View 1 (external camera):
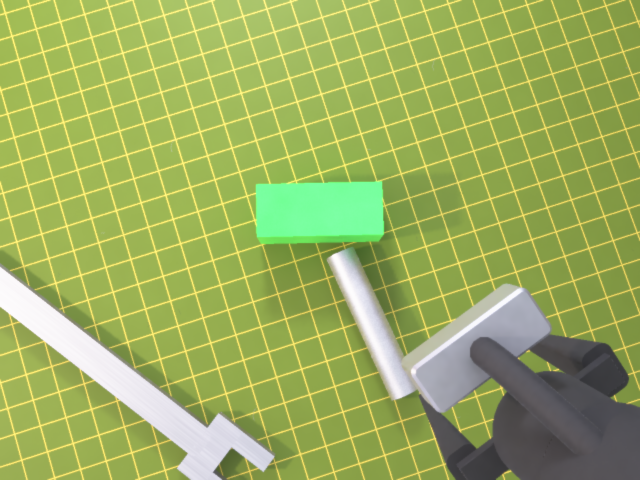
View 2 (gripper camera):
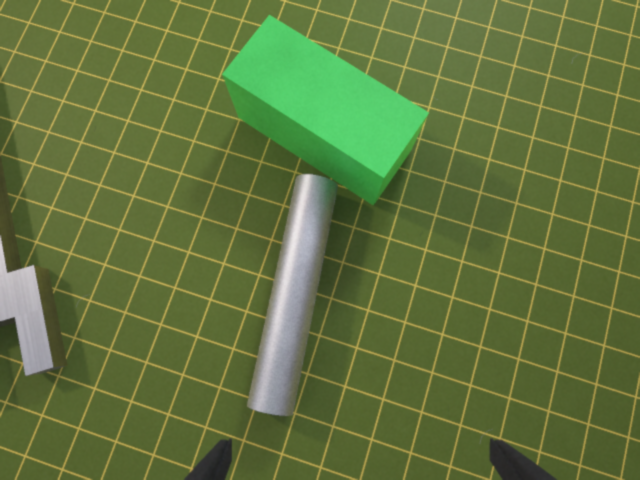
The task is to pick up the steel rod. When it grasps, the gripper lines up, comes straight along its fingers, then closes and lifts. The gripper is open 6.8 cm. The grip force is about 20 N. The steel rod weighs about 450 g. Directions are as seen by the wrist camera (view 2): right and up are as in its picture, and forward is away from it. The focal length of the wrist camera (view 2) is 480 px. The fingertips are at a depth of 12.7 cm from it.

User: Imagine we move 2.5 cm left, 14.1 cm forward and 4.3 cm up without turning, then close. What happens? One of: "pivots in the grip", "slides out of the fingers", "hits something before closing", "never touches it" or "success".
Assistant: success

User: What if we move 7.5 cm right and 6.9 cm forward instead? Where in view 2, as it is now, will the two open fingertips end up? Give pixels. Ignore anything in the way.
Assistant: (446, 375) and (613, 375)

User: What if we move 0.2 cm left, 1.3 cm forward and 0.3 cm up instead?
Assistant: (232, 420) and (465, 420)
